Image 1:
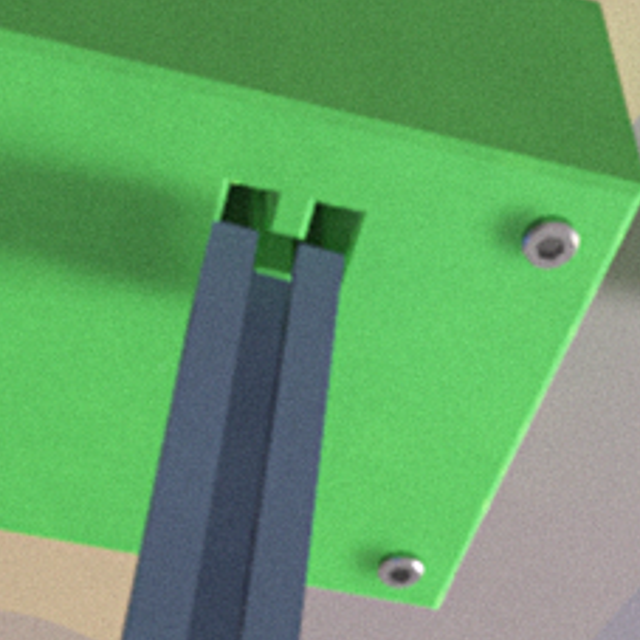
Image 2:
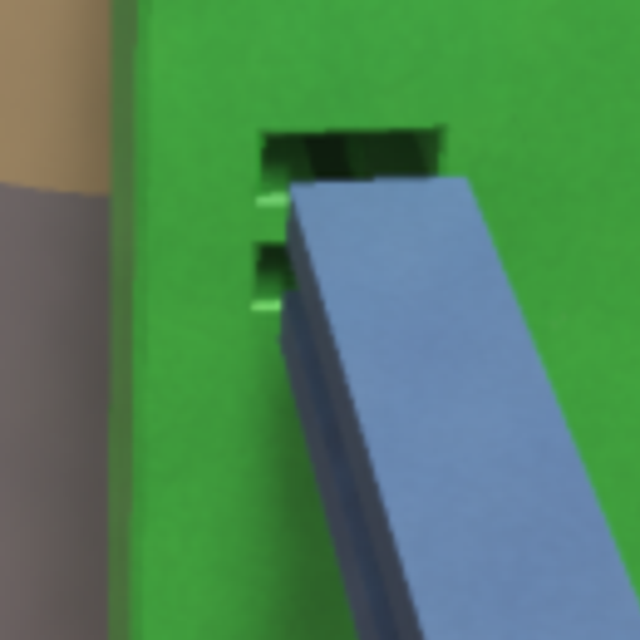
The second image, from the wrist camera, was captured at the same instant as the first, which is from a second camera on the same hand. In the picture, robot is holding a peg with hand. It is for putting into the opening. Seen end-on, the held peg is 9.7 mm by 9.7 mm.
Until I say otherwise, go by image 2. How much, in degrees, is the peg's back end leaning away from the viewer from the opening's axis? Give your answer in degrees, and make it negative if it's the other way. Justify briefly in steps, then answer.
Leading end at [370, 261]
30 mm back along its center line: [475, 579]
If it were straight, that would be at [453, 536]
The difference has a component of 48.8 px away from the viewer
At about 18.1 px/mm, that's 48.8 / 18.1 = 2.7 mm
Its back end leans asin(2.7 / 30) = 5° that way, so its leading end points toward the viewer
=> 5
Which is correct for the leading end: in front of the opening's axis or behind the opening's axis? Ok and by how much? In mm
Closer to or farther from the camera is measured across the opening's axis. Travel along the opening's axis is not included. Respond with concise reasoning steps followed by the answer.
Image 2: leading end at [370, 261], opening at [347, 220]
Image 1: leading end at [263, 291], opening at [278, 255]
Let g be the gap along the axis, d the offset away from image 2's camera, and s the offset to the right in image 2
s ≈ 0.6 mm
In image 2 it looks 2.5 mm out along the axis: 0.42 g + 0.91 d = 2.5
In image 1 it looks 2.5 mm out along the axis: 0.57 g + 0.08 d + 0.81 s = 2.5
Solving: g = 3.4 mm, d = 1.2 mm
=> 1.2 mm behind
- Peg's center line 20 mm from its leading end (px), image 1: [231, 482]
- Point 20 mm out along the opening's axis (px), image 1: [275, 435]
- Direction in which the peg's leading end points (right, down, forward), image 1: [0.09, -0.78, 0.61]
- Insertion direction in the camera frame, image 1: [0.01, -0.77, 0.63]
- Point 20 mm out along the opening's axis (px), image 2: [395, 384]
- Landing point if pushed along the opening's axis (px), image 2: [362, 235]
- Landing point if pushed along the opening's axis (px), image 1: [264, 263]
